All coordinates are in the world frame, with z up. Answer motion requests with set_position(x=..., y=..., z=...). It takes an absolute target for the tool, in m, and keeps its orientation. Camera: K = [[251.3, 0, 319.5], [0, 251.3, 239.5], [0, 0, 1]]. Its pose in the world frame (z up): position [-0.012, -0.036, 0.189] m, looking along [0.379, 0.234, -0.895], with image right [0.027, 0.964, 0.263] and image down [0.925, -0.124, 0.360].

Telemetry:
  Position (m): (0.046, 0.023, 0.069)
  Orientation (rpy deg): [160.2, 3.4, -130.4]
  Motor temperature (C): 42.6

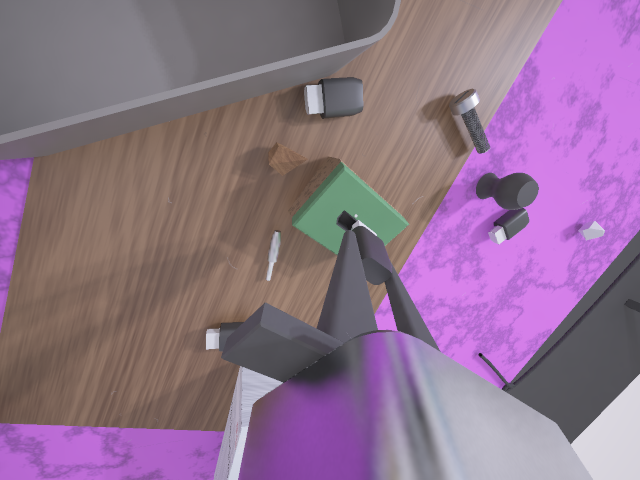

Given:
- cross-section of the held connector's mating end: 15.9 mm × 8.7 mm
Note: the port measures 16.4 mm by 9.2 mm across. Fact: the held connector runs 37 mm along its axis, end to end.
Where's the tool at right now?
(0.046, 0.023, 0.069)
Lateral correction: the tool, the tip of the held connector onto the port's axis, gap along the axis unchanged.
set_position(x=0.049, y=0.018, z=0.068)
